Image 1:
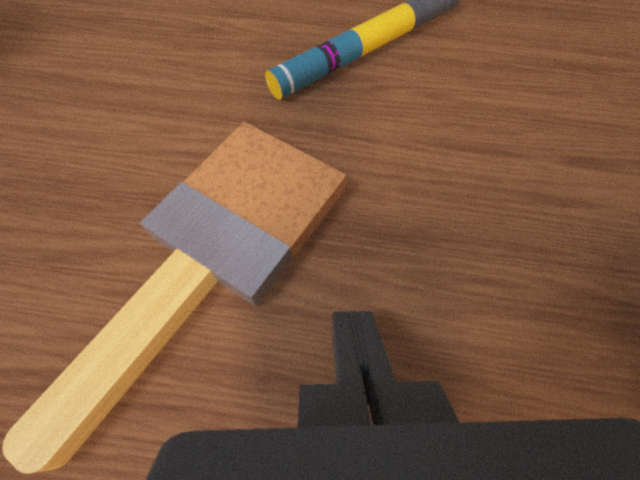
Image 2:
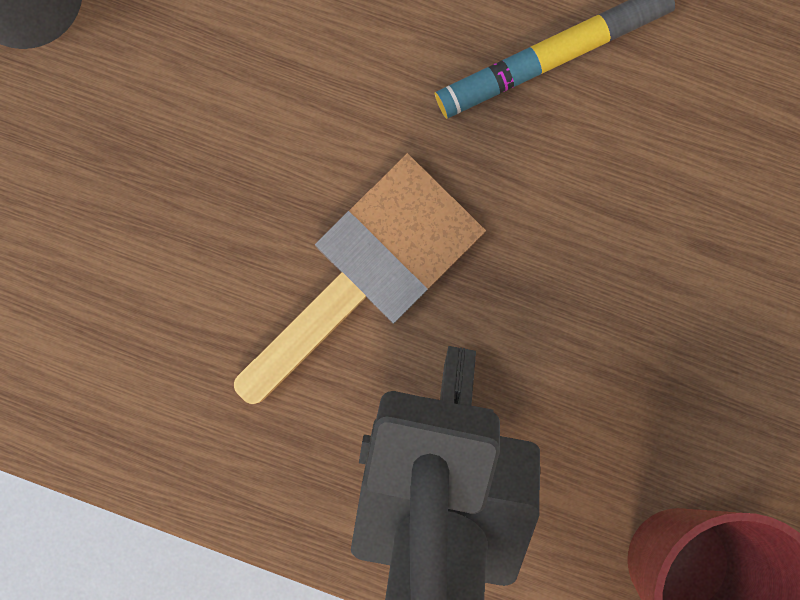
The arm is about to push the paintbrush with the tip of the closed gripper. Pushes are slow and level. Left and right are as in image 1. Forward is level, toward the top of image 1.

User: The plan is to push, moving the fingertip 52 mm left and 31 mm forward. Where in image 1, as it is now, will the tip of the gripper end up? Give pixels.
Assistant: (226, 255)

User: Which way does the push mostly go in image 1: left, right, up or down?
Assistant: left

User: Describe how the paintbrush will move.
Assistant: It slides along with almost no turn.
